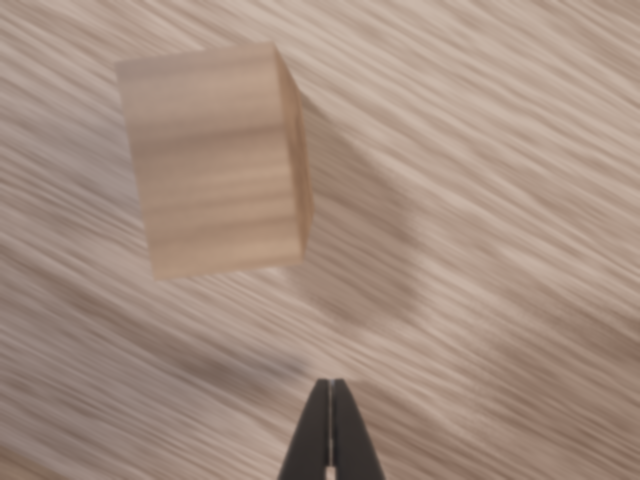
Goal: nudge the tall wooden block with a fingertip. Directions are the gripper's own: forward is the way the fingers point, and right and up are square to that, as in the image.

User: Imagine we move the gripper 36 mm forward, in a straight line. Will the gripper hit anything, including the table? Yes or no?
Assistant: Yes
